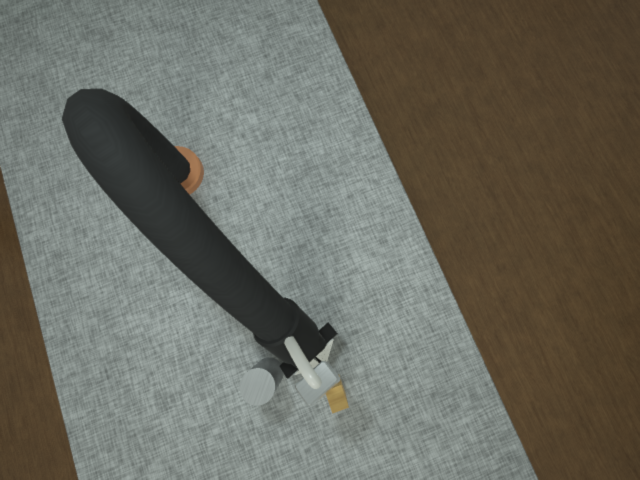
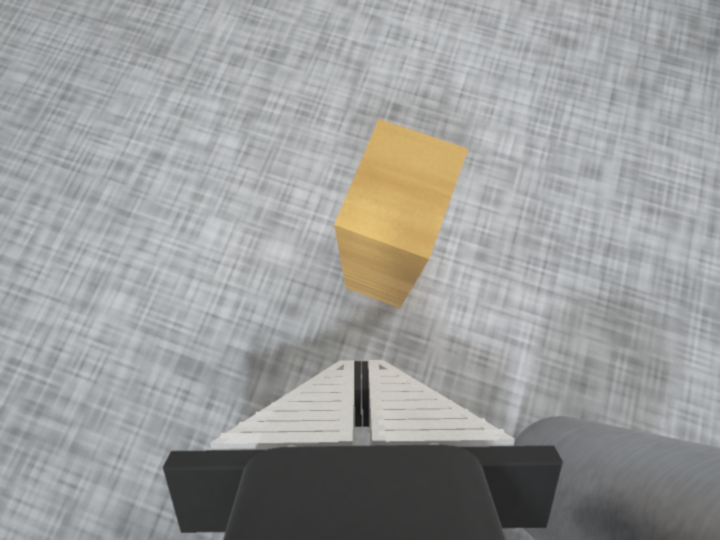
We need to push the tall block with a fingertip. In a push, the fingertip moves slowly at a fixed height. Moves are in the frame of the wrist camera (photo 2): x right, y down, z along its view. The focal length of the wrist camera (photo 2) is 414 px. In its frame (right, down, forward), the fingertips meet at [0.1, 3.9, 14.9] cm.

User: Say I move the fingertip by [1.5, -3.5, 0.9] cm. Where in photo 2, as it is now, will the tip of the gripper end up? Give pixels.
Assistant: [399, 281]

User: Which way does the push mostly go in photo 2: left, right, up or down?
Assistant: up

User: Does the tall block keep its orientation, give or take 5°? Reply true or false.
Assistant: false

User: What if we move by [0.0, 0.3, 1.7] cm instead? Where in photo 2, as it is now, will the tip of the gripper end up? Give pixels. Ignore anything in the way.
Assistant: [361, 375]

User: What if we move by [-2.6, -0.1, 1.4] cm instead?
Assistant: [295, 367]

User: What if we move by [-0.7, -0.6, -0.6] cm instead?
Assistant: [341, 366]
